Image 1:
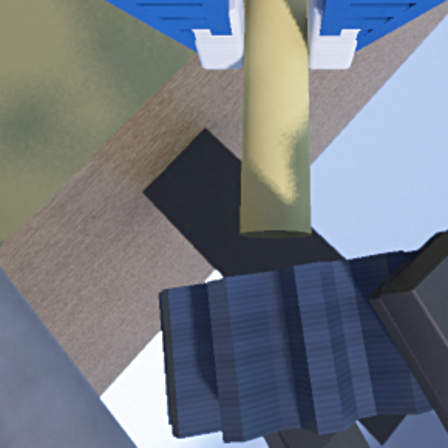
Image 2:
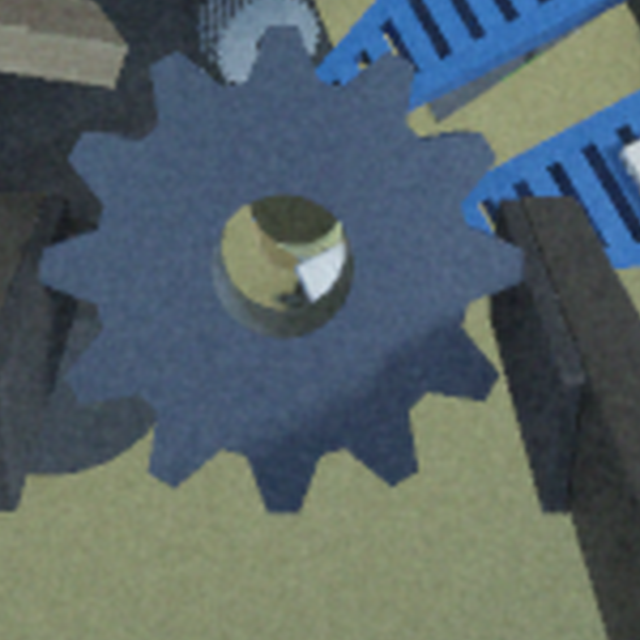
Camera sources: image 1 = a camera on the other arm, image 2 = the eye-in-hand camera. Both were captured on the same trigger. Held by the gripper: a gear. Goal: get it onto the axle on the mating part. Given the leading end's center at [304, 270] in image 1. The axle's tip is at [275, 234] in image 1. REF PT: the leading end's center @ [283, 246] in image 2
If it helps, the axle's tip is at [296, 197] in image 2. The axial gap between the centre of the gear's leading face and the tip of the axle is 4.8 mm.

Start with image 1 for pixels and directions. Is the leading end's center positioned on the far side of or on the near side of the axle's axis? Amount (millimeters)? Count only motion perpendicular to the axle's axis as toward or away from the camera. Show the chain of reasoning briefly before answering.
Leading end at [304, 270], axle at [275, 234]
Gap along the axis ≈ 4.8 mm
Pushed straight on, it lands at [304, 237]
Its miss has a component of 2.8 px to the far side
Scale that way ≈ 0.74 px/mm
Offset = 2.8 / 0.74 = 3.8 mm
Answer: far side, 3.8 mm

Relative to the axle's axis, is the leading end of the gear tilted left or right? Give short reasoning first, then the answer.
Leading end at [304, 270]
10 mm back along its center line: [315, 340]
If it were straight, that would be at [305, 341]
The difference has a component of 9.8 px right
At about 6.77 px/mm, that's 9.8 / 6.77 = 1.4 mm
Its rear end leans asin(1.4 / 10) = 8° that way, so its leading end points left
Answer: left

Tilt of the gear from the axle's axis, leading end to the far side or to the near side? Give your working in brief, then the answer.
If it were straight, the gear would be seen about 87° from end-on
It's seen about 88° from end-on
Its rear end leans 88 - 87 = 1° to the far side, so its leading end points to the near side
Answer: near side
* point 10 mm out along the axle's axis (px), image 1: [275, 305]
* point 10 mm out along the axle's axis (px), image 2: [292, 189]
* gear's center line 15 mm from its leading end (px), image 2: [283, 262]
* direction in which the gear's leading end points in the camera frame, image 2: [-0.01, 0.07, 1.00]
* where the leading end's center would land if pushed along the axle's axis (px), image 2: [285, 248]
